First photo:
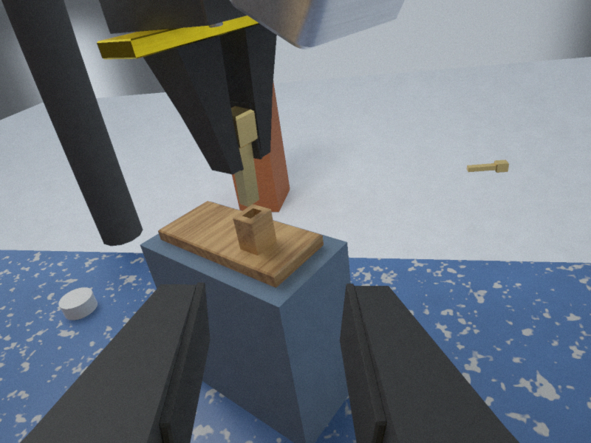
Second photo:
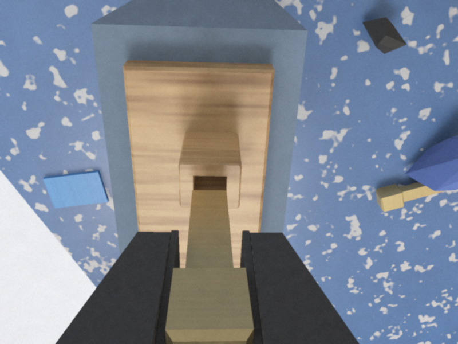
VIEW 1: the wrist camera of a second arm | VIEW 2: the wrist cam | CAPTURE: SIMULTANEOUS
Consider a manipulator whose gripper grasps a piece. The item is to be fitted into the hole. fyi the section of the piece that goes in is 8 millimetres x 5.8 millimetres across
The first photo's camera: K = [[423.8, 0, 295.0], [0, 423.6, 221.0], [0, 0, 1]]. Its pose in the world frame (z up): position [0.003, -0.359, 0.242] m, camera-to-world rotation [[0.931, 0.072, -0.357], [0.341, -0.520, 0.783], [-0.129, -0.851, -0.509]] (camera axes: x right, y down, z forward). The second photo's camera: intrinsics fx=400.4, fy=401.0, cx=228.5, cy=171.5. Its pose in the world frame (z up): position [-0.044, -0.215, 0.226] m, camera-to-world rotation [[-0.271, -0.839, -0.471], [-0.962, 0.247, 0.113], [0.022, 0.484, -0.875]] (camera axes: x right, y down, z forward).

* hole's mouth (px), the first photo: [251, 213]
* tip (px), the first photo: [249, 201]
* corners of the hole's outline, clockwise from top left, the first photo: [241, 215], [253, 208], [262, 210], [250, 218]
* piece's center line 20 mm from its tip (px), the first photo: [243, 165]
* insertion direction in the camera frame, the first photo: [0.13, 0.85, 0.51]
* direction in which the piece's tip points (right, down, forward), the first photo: [0.07, 0.82, 0.57]
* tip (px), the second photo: [209, 201]
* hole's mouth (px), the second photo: [209, 186]
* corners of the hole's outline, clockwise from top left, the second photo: [192, 175], [227, 176], [226, 197], [193, 197]
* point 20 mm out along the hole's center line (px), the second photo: [208, 236]
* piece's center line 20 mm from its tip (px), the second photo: [209, 250]
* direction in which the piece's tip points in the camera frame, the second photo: [-0.05, -0.40, 0.91]
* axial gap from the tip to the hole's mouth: 7 mm
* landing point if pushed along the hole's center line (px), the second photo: [209, 186]
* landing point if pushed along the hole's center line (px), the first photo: [252, 213]

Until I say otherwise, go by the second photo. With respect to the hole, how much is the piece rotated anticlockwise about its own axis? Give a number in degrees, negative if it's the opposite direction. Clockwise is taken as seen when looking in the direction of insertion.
0

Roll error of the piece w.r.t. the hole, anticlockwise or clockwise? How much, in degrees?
0 degrees

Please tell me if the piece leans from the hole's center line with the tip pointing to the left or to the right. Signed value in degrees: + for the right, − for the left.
-1

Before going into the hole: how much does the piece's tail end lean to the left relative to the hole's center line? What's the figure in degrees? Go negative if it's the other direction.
-1

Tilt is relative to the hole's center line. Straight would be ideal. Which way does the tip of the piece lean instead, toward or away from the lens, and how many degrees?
Away from the lens, 5°
